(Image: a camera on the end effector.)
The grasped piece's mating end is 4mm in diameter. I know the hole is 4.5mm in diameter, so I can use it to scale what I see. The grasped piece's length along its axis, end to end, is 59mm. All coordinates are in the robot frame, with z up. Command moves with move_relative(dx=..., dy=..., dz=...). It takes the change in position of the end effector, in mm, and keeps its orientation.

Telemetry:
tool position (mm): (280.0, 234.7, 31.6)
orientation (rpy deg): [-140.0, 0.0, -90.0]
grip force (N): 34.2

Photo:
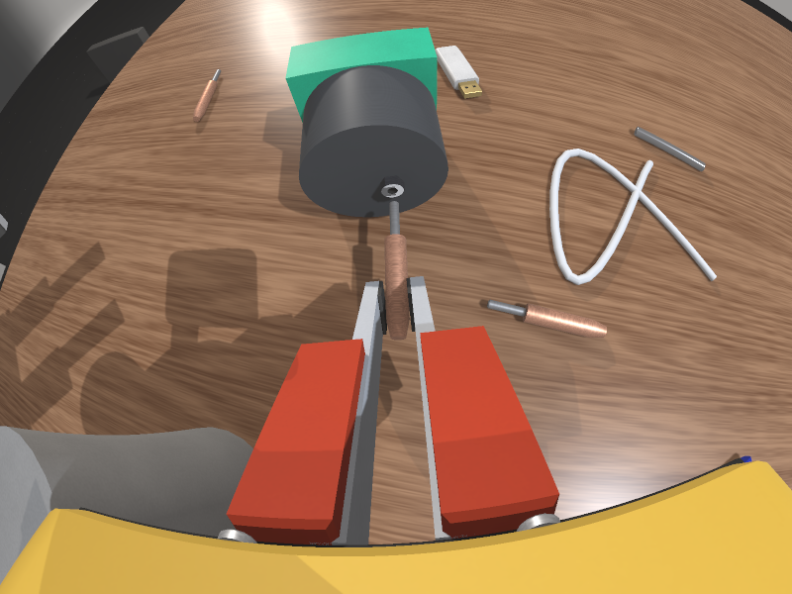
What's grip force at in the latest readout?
34.2 N
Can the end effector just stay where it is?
move_relative(dx=0.0, dy=0.0, dz=0.0)
